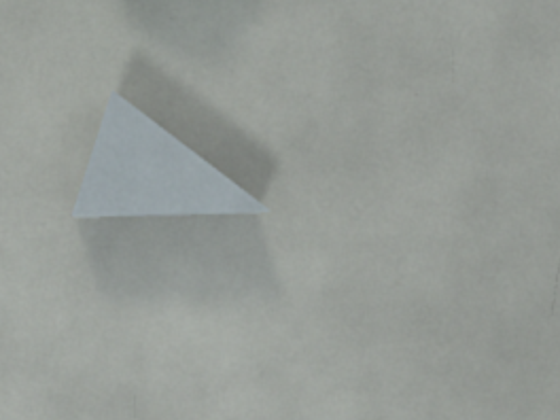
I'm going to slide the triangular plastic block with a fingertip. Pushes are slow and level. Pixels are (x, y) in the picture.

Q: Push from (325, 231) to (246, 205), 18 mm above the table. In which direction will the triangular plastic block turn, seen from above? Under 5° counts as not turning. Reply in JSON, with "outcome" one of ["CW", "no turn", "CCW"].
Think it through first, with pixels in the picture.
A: In the picture, it goes mostly left.
The center of mass is at (150, 175).
The push's line passes through the center of mass.
Pushing left, through the center of mass, slides it with almost no turn.
Answer: {"outcome": "no turn"}
